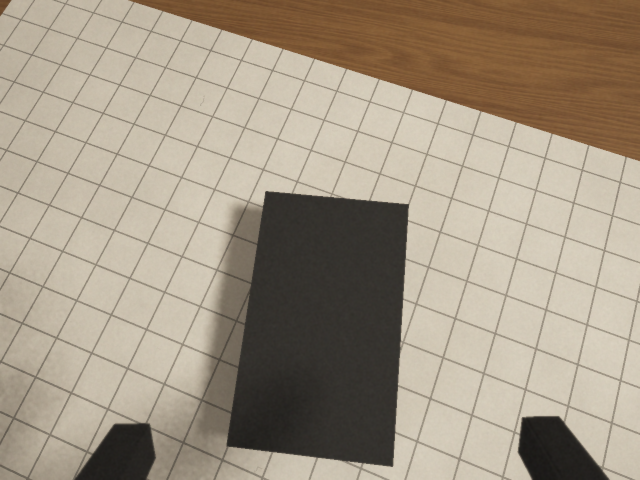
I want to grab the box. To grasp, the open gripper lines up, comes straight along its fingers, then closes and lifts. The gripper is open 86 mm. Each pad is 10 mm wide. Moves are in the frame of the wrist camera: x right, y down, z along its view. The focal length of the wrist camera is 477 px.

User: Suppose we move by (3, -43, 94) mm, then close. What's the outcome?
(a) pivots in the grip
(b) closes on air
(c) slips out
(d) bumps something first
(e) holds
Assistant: b

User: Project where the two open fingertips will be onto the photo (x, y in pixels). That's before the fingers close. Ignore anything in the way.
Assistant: (236, 250) and (435, 245)

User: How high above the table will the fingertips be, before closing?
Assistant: 36 mm

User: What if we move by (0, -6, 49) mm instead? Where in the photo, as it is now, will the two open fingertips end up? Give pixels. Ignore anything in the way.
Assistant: (203, 362) and (458, 357)

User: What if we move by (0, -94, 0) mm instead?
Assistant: (153, 41) and (519, 29)
